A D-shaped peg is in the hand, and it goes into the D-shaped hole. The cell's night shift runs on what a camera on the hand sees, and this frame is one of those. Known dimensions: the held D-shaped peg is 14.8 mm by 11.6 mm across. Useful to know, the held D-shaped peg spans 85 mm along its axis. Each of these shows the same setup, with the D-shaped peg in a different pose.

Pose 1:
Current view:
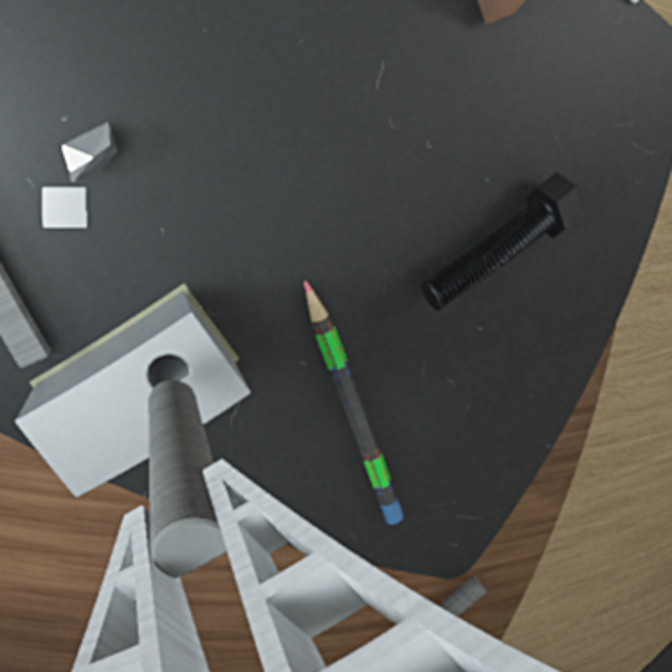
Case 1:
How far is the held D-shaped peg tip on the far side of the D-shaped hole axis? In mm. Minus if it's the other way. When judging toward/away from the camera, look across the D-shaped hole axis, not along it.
0.0
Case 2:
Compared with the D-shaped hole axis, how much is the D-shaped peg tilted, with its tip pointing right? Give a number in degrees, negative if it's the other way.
0
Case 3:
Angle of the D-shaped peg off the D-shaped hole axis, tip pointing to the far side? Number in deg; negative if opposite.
0
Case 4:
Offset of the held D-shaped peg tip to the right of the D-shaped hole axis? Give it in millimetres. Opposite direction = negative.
0.0

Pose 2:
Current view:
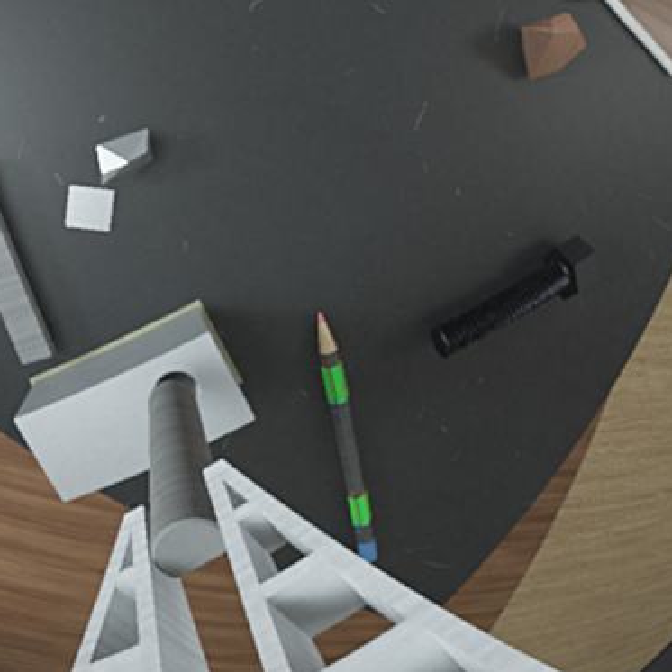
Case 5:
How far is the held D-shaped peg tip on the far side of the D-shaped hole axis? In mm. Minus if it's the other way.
-5.3
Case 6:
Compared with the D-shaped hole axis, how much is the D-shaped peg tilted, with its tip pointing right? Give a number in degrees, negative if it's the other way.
0
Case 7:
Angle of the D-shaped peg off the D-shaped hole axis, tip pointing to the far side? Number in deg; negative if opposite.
0
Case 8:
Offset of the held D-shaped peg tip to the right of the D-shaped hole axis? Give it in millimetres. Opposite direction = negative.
-1.8

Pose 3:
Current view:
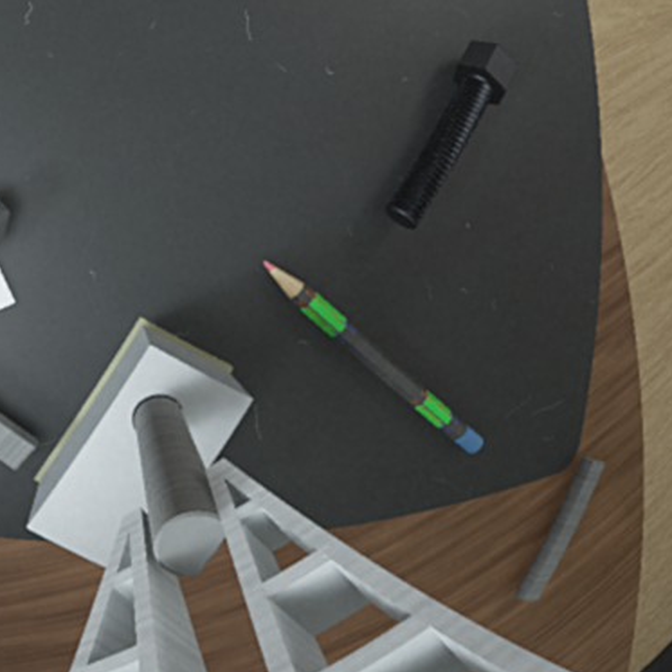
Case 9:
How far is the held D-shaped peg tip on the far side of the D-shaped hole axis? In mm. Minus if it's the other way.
-0.1
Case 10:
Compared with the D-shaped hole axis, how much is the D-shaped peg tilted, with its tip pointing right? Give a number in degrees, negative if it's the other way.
0
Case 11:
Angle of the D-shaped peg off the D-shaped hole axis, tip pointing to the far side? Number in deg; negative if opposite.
0
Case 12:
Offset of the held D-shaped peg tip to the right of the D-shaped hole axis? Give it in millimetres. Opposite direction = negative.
0.1

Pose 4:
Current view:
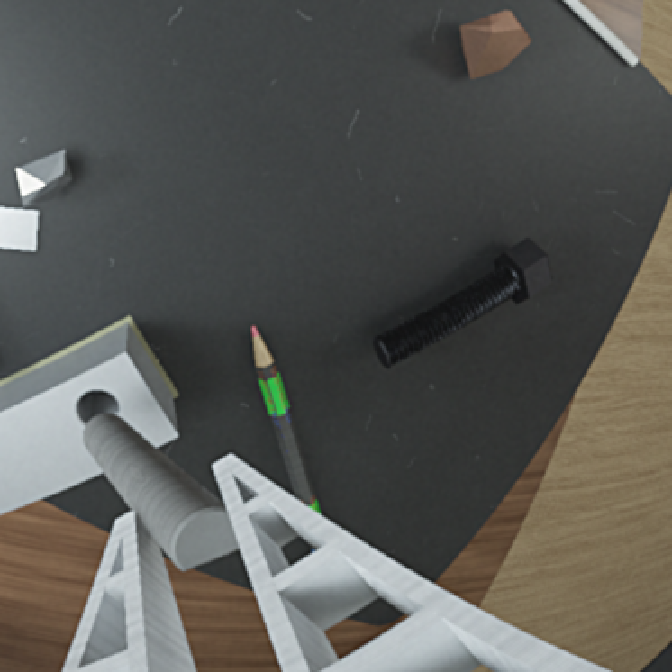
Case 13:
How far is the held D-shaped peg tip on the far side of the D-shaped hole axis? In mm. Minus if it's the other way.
-3.1
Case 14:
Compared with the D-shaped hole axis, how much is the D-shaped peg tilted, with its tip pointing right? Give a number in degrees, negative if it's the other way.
-14
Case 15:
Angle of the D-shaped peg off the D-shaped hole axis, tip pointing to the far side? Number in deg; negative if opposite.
11
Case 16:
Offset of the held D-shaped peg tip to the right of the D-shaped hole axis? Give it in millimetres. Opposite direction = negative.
3.9
